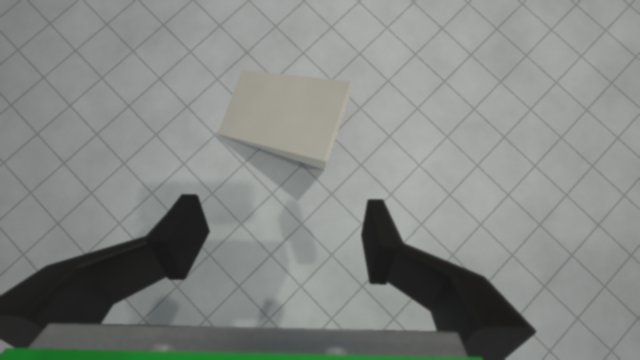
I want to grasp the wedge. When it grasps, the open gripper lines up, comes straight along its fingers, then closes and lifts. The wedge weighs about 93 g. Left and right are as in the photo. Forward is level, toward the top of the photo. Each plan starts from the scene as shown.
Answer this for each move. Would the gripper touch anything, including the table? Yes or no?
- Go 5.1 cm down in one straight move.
No
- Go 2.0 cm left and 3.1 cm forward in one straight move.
No
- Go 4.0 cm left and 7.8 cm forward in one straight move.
No
